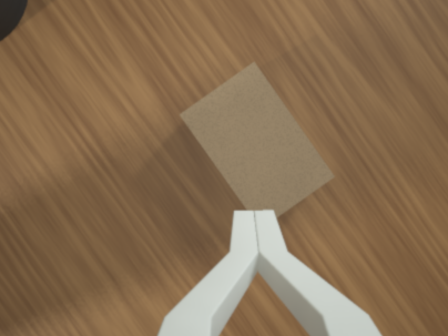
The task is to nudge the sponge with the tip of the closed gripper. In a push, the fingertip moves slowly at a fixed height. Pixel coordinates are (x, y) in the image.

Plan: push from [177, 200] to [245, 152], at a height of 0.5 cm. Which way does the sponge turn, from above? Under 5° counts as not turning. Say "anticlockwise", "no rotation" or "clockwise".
no rotation
